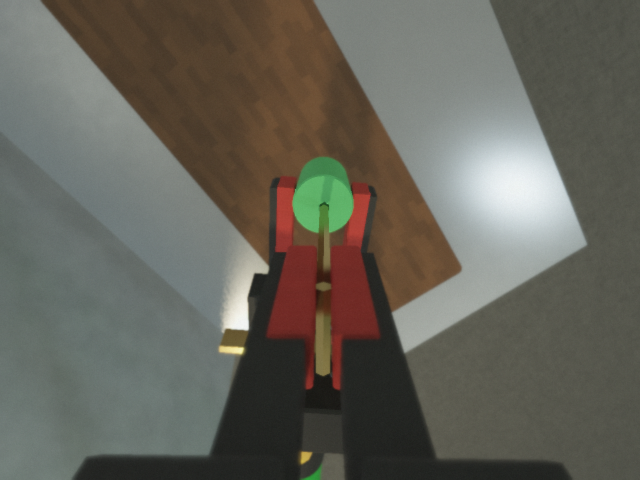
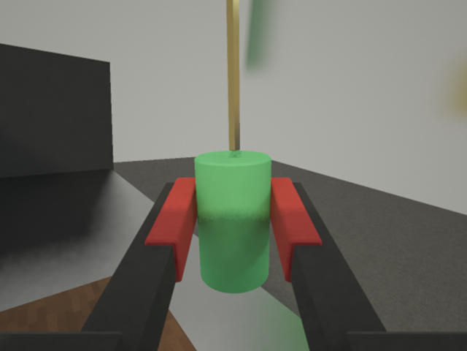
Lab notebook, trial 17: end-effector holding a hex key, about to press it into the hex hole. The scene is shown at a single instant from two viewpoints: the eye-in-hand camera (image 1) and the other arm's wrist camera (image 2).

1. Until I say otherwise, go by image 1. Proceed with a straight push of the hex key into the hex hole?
Yes. It's lined up and straight, so slide it straight in.

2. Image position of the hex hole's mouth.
[324, 207]

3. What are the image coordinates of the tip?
[324, 209]

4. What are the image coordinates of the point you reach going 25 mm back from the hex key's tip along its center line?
[323, 229]

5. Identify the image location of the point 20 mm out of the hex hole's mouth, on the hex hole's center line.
[323, 222]

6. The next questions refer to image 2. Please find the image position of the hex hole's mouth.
[234, 156]

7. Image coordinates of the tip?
[234, 150]

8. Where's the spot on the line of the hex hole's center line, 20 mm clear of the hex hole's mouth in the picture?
[233, 98]

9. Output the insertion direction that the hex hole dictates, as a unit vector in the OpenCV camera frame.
[0.01, 0.97, 0.25]

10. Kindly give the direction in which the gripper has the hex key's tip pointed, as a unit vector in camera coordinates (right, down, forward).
[0.01, 0.97, 0.25]

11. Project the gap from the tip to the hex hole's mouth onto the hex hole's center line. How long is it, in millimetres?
2 mm

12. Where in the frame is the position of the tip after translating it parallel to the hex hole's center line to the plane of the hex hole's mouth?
[234, 156]

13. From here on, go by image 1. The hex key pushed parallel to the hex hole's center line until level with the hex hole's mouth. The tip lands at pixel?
[324, 207]

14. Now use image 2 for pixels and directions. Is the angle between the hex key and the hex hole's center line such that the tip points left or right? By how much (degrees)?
0°
